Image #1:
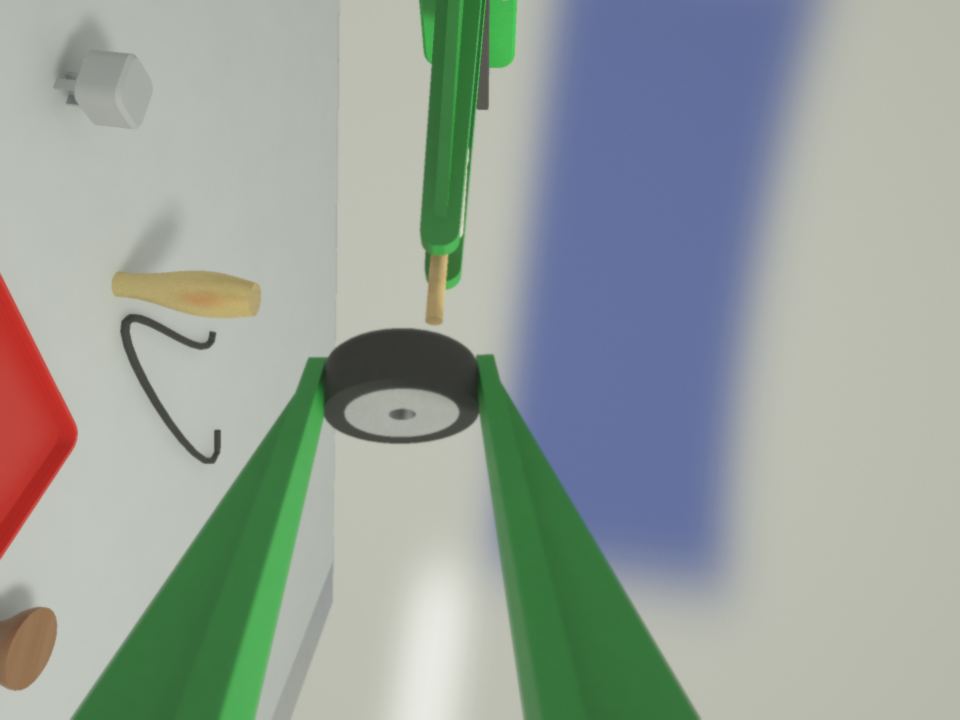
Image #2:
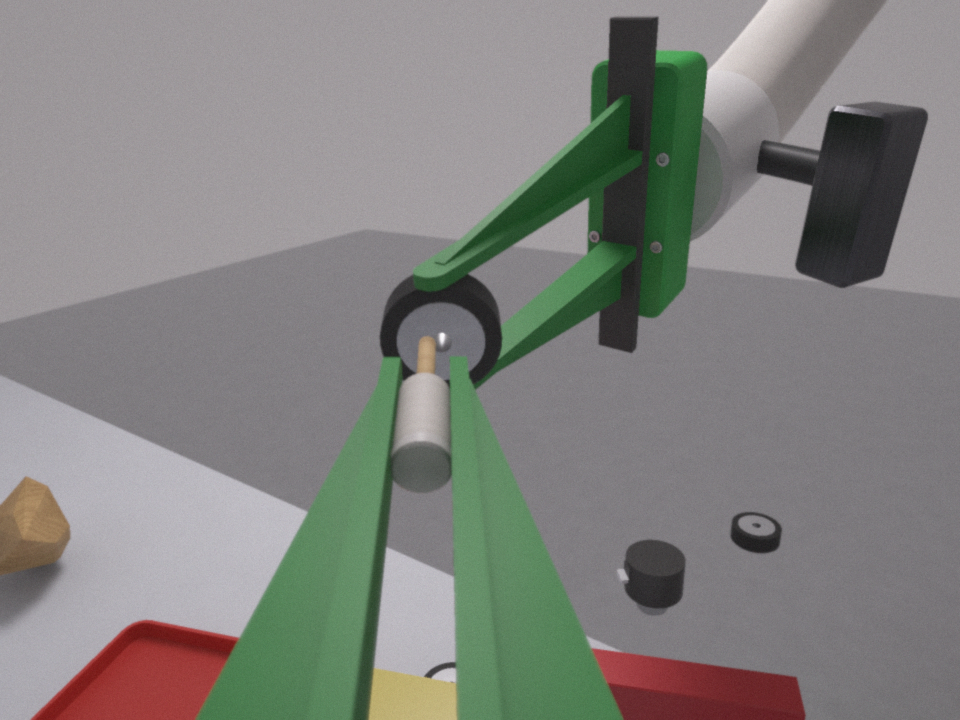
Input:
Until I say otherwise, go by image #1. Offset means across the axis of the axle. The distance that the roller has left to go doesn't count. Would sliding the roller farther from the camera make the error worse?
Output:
No
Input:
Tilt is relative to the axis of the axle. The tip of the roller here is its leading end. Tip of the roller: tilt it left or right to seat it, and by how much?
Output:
Right by 5°
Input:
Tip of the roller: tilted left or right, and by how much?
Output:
Left by 5°
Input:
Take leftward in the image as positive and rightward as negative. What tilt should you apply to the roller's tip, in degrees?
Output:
-5°
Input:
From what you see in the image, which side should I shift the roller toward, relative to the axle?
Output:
The right
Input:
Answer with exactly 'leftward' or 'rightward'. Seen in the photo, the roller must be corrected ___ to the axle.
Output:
rightward
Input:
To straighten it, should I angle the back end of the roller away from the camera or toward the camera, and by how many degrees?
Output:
Away from the camera, 2 degrees
